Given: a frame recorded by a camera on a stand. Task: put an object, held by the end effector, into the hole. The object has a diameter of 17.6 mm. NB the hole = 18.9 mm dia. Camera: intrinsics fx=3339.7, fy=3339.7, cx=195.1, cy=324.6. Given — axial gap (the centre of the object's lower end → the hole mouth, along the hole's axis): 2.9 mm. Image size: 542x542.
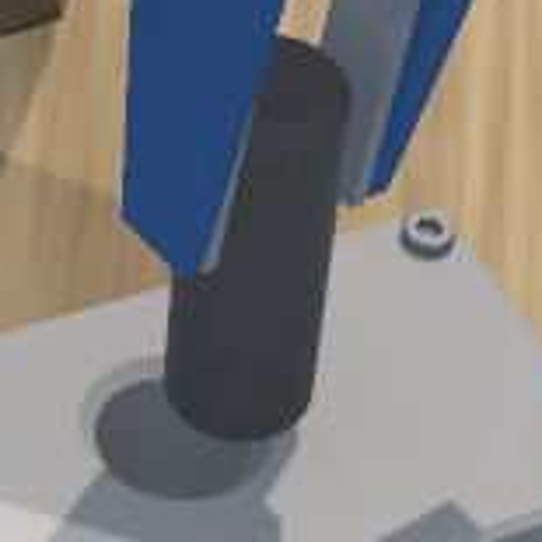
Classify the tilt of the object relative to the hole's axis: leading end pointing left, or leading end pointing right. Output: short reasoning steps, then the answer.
Leading end at [237, 393]
50 mm back along its center line: [269, 94]
If it were straight, that would be at [301, 77]
The difference has a component of 28.7 px left
At about 9.45 px/mm, that's 28.7 / 9.45 = 3.0 mm
Its top leans asin(3.0 / 50) = 3° that way, so its leading end points right
Answer: right

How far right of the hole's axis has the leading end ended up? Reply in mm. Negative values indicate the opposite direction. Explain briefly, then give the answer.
Leading end at [237, 393], hole at [176, 426]
Gap along the axis ≈ 2.9 mm
Pushed straight in, it lands at [233, 410]
Its miss has a component of 53.6 px right
Scale that way ≈ 8.54 px/mm
Offset = 53.6 / 8.54 = 6.3 mm
Answer: 6.3

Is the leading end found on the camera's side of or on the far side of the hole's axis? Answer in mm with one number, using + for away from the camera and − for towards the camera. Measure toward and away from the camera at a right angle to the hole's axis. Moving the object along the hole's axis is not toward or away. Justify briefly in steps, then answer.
Leading end at [237, 393], hole at [176, 426]
Gap along the axis ≈ 2.9 mm
Pushed straight in, it lands at [233, 410]
Its miss has a component of 27.2 px away from the camera
Scale that way ≈ 6.27 px/mm
Offset = 27.2 / 6.27 = 4.3 mm
Answer: 4.3

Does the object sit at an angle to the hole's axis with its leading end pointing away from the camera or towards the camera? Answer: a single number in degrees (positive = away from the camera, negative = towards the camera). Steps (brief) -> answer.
If it were straight, the object would be seen about 43° from end-on
It's seen about 39° from end-on
Its top leans 43 - 39 = 4° towards the camera, so its leading end points away from the camera
Answer: 4
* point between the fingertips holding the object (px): [254, 211]
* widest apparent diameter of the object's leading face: 116 px
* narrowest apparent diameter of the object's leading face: 89 px
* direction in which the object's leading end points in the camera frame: [-0.06, 0.65, 0.76]
